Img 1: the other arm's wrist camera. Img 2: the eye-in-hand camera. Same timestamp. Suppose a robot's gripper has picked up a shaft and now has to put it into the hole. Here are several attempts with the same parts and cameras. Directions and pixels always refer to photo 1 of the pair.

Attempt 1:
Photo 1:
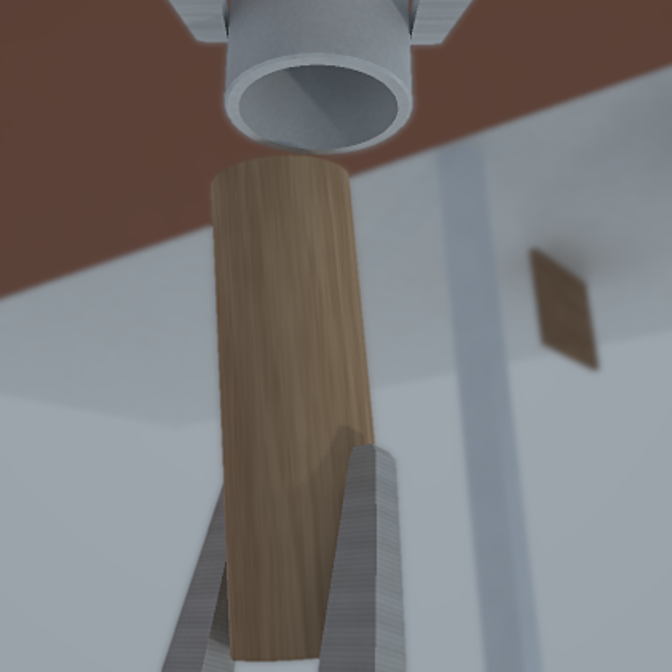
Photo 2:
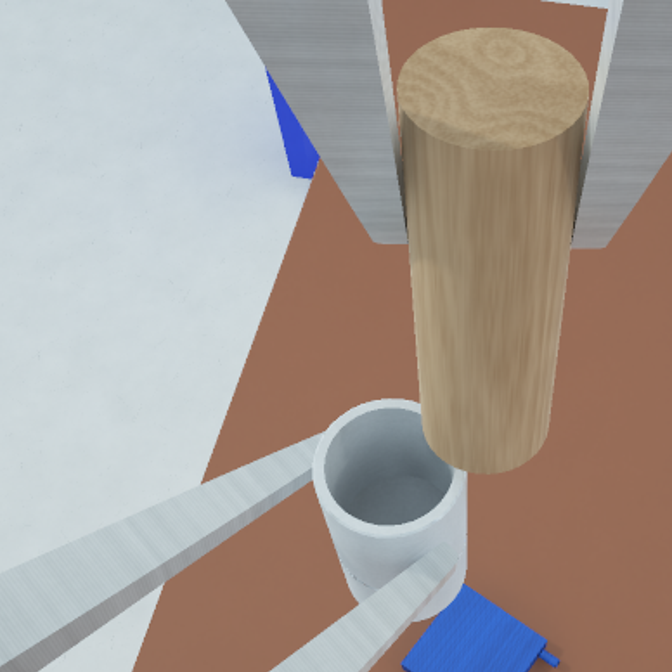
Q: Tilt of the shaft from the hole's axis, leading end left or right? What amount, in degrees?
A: Left, 5.1°
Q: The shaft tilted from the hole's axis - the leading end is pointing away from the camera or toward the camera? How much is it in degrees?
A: Toward, 4.2°

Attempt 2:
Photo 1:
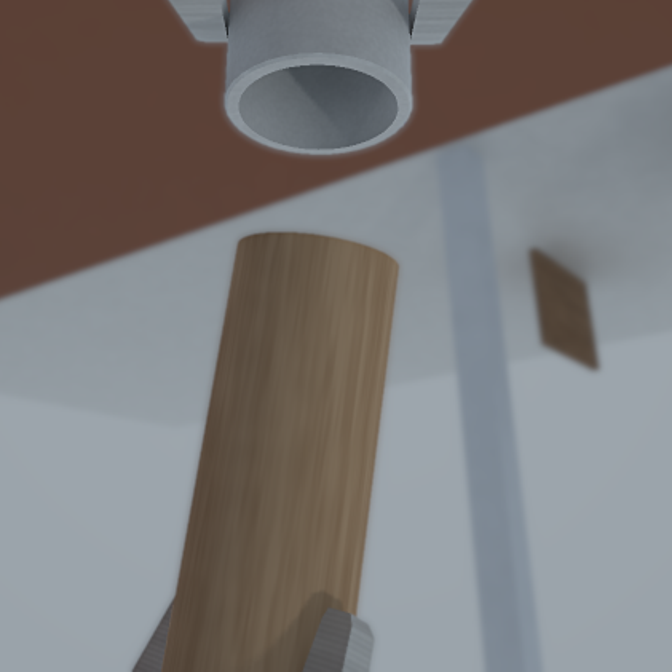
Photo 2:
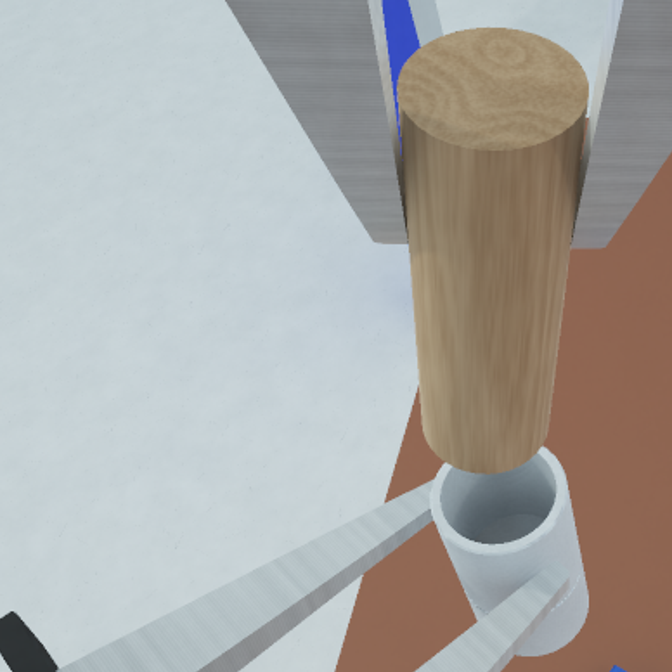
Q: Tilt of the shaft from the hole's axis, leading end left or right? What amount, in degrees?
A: Right, 7.7°
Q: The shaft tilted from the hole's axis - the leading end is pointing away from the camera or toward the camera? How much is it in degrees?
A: Toward, 7.1°

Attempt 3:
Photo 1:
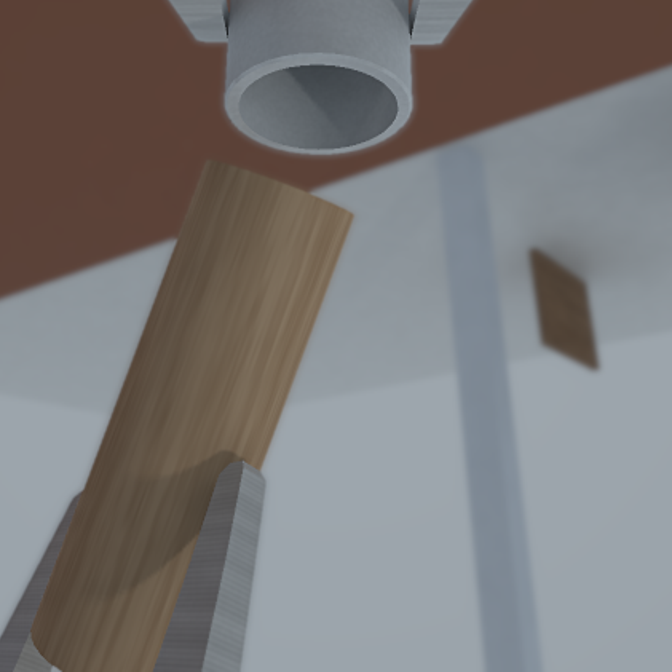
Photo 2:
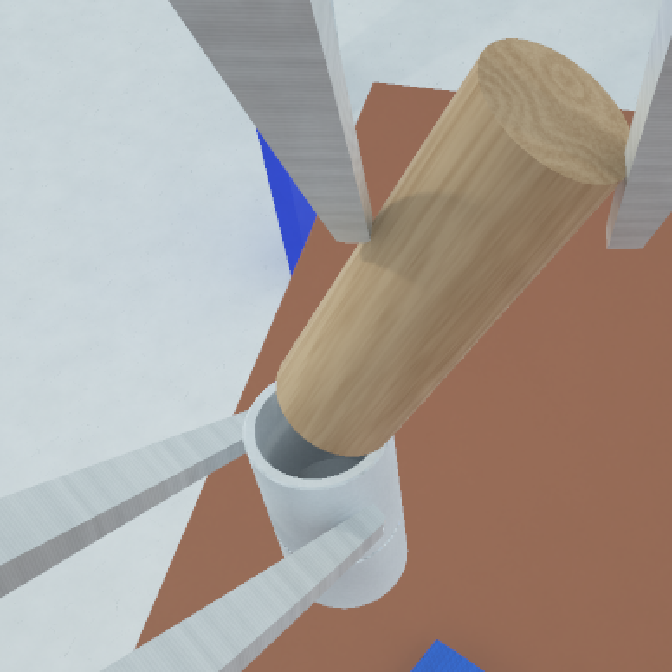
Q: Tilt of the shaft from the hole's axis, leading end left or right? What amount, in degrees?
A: Right, 19.2°
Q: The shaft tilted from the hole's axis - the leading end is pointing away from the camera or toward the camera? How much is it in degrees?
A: Toward, 22.2°

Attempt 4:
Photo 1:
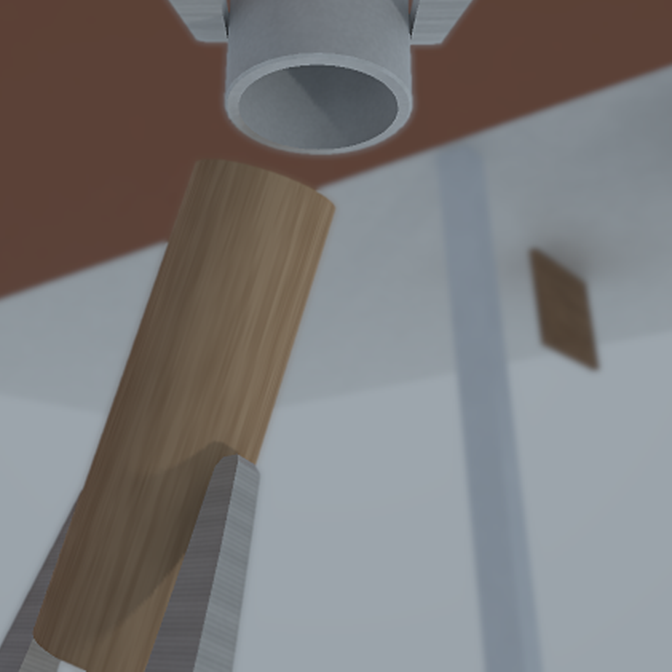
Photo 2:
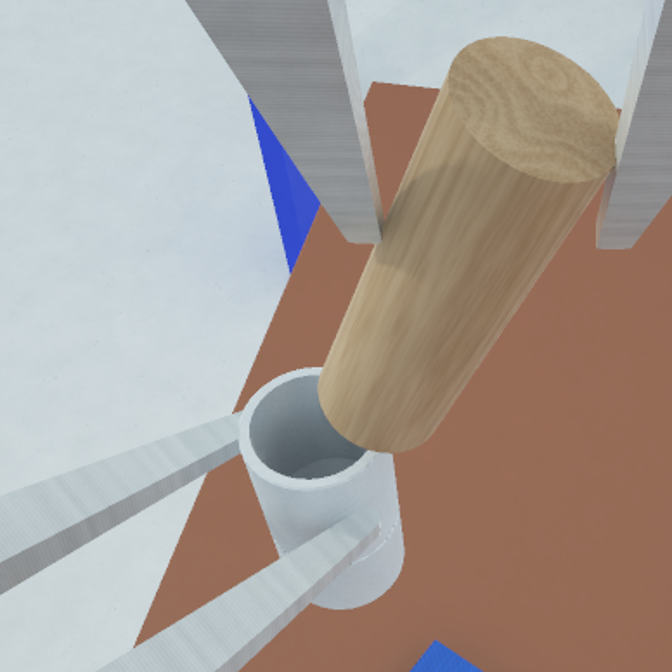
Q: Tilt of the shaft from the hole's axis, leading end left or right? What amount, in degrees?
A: Right, 16.1°
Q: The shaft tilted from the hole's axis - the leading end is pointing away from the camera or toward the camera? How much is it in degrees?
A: Toward, 13.0°

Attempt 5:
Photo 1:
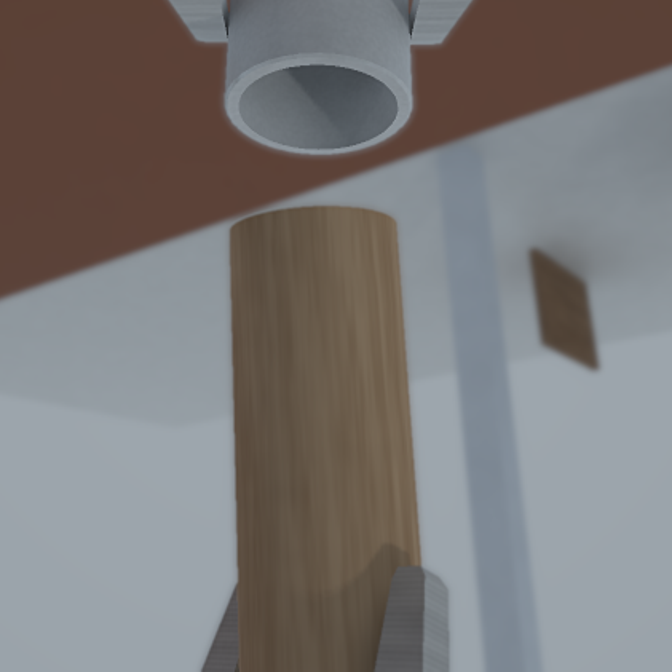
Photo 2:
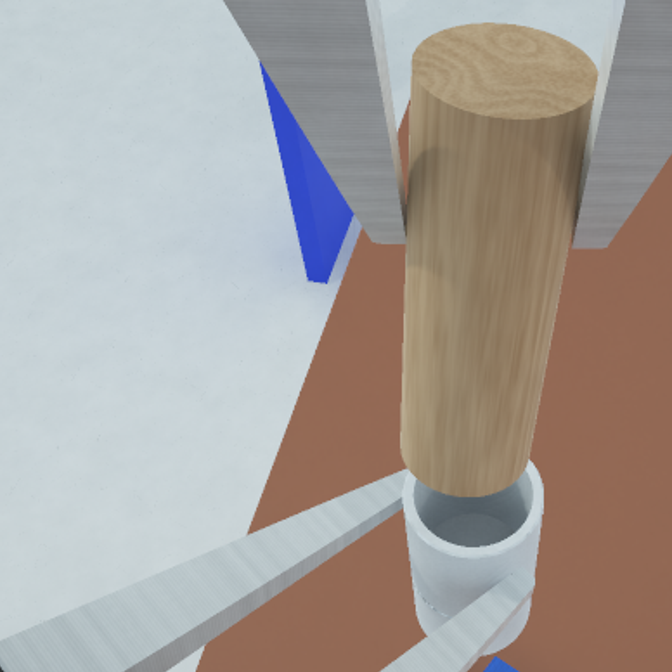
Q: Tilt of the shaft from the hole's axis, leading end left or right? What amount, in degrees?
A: Left, 3.3°
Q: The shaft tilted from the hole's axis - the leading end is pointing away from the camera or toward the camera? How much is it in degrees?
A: Toward, 8.9°

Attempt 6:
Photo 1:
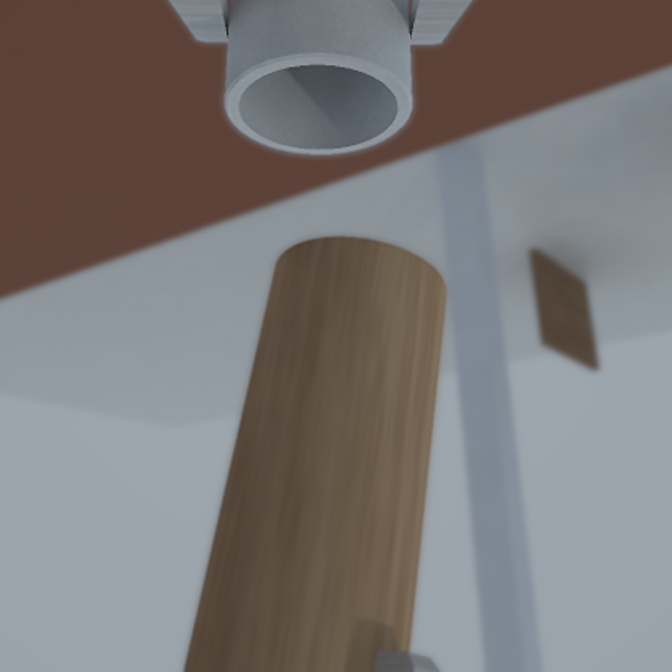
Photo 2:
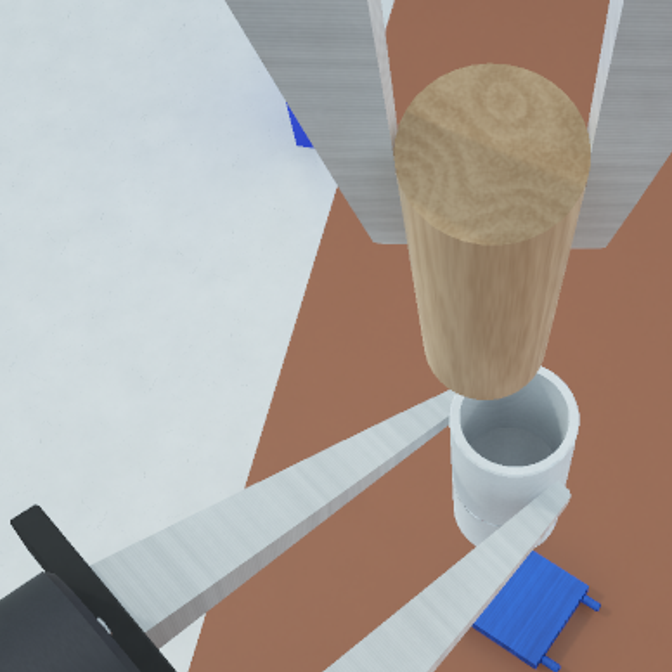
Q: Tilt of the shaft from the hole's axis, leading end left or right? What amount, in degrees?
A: Right, 8.9°
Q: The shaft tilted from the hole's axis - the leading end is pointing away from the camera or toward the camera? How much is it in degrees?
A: Away, 9.0°
